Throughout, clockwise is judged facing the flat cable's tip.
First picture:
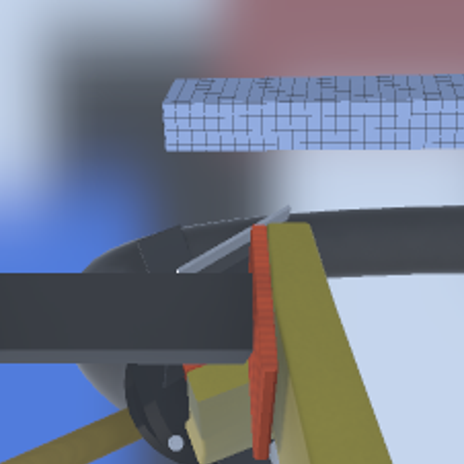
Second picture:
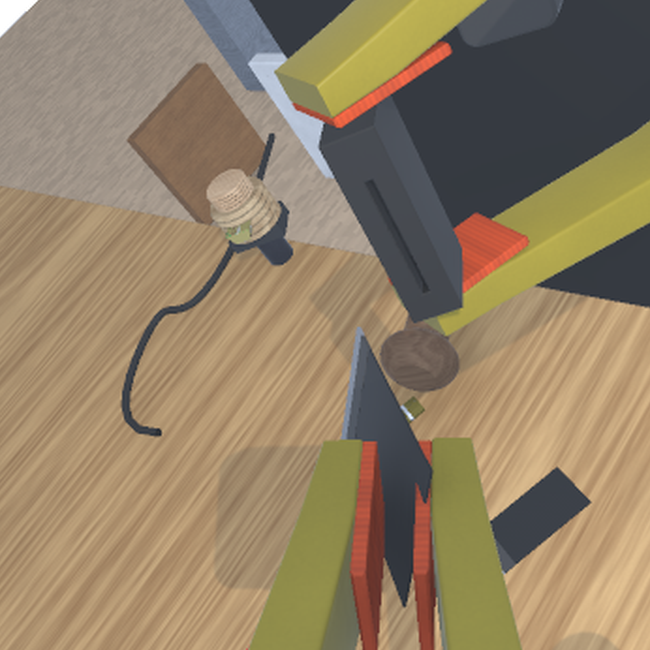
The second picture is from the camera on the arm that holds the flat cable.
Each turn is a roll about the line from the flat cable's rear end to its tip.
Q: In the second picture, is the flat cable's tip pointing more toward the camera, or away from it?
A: Away
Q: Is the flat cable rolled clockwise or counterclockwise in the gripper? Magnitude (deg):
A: Counterclockwise, 12 degrees
